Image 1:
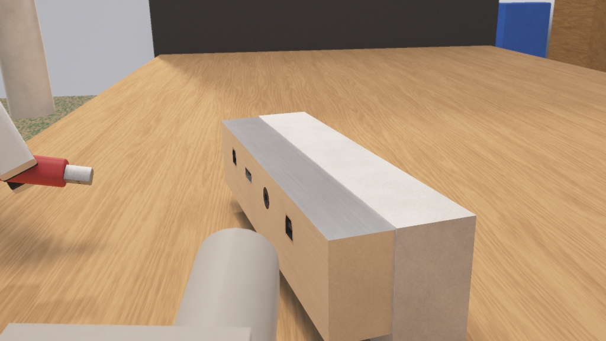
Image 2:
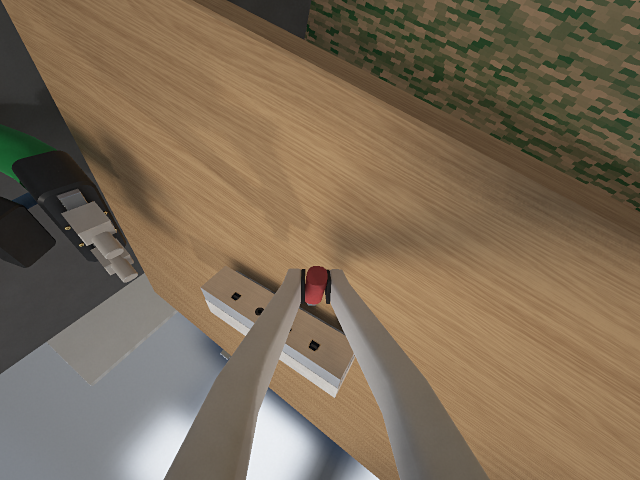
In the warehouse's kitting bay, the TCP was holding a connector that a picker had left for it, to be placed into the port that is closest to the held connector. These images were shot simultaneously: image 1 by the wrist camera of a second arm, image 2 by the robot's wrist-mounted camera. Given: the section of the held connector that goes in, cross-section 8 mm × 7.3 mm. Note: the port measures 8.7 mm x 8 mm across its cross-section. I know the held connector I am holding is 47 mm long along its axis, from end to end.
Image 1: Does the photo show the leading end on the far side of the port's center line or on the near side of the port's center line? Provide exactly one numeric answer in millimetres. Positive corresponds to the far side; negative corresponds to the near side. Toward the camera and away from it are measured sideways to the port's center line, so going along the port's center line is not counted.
-4.9

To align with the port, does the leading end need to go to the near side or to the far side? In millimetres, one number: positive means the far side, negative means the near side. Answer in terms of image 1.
+4.9

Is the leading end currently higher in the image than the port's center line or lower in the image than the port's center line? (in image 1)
lower

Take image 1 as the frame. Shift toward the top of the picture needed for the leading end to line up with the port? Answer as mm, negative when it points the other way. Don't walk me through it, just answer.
+1.7

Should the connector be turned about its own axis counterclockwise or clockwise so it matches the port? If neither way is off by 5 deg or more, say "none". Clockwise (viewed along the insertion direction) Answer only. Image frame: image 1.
clockwise

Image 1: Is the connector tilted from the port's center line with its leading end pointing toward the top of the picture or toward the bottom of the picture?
down

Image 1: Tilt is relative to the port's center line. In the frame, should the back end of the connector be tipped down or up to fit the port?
down
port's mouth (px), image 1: [234, 157]
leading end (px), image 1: [91, 176]
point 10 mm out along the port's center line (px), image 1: [215, 159]
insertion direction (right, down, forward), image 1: [0.95, -0.12, 0.30]
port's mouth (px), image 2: [313, 345]
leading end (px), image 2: [311, 300]
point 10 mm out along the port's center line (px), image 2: [314, 341]
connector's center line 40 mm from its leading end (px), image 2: [316, 279]
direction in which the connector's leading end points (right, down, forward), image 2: [-0.07, 0.51, 0.86]
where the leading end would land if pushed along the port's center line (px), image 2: [309, 342]
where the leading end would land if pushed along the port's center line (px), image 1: [236, 159]

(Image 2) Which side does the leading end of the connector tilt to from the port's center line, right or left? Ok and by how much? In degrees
left, 3.4 deg

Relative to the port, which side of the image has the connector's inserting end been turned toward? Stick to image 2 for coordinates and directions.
Left
